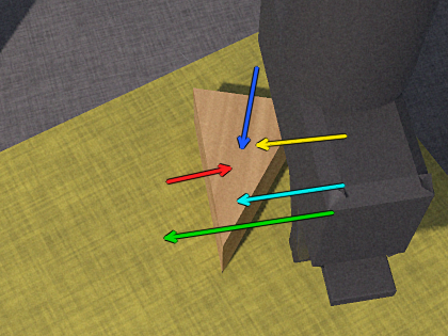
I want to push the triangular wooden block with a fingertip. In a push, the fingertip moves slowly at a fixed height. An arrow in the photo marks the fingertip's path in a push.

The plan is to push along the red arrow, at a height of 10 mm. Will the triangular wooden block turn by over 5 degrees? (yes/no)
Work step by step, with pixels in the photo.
The push goes from (168, 181) to (229, 168).
In the photo, it goes mostly right.
The center of mass is at (239, 159). Projected to the push's height, it's at (238, 165).
The push's line passes through the center of mass.
Pushing right, through the center of mass, slides it with almost no turn.
Answer: no
